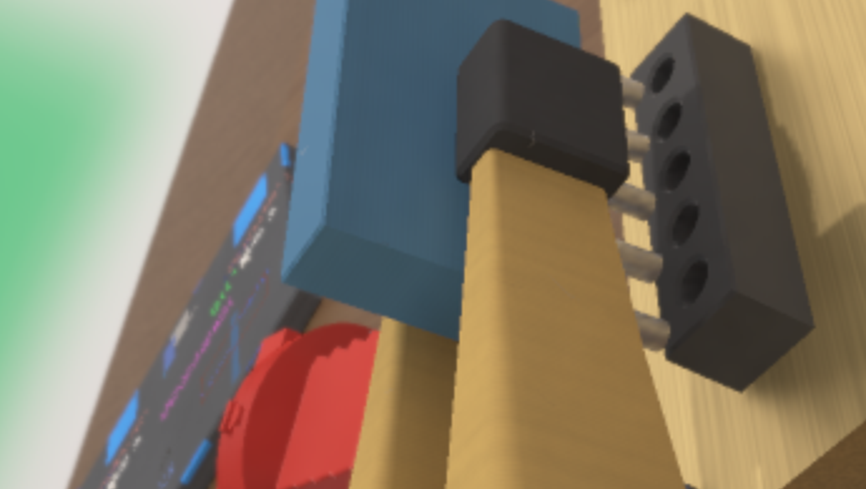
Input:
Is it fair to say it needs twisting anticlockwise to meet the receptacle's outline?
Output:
Yes
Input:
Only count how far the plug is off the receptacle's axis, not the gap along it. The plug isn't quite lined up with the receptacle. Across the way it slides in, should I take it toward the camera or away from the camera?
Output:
away
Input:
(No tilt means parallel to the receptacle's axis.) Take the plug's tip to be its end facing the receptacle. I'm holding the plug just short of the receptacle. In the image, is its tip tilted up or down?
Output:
Up
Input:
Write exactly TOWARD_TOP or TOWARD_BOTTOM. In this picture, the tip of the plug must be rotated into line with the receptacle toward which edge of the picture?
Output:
TOWARD_BOTTOM
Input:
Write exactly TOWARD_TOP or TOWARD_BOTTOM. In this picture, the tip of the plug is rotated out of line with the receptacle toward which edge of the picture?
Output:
TOWARD_TOP
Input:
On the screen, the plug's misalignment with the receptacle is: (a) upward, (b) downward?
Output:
(b) downward
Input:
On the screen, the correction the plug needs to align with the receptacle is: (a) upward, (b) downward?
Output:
(a) upward
